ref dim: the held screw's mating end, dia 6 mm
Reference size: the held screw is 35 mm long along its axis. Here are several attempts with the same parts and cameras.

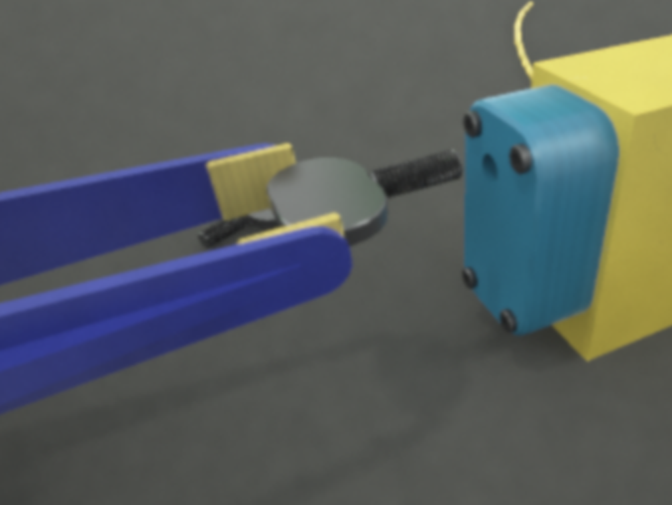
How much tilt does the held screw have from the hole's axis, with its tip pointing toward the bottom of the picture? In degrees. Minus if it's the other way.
-1

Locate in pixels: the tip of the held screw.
[455, 164]

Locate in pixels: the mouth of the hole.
[489, 168]

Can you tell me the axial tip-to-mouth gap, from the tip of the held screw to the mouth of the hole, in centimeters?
1.04 cm

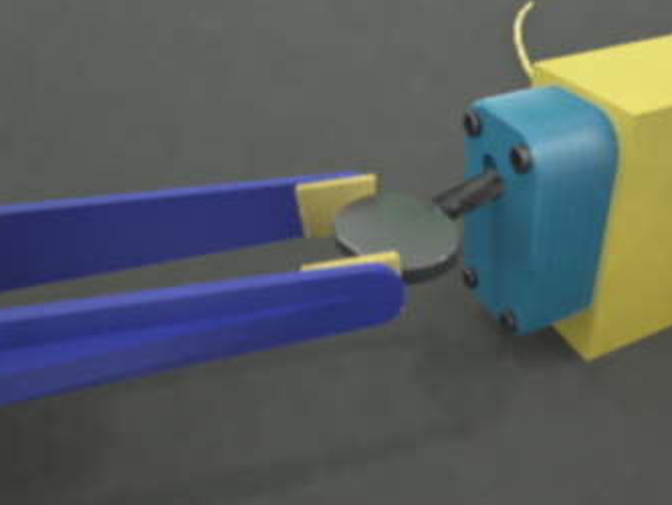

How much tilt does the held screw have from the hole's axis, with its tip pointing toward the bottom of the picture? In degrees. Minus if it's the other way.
-10

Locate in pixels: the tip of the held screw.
[494, 182]

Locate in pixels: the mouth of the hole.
[489, 168]

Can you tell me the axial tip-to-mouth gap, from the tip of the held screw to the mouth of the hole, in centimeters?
0.09 cm

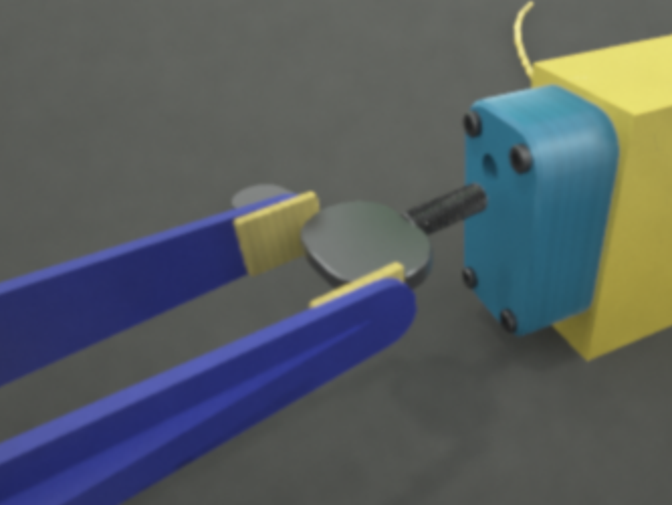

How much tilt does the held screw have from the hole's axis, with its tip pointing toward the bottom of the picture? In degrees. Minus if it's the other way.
-6

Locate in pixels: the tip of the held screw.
[478, 196]

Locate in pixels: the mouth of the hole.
[489, 168]

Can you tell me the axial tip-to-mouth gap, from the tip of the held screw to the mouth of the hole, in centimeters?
0.73 cm
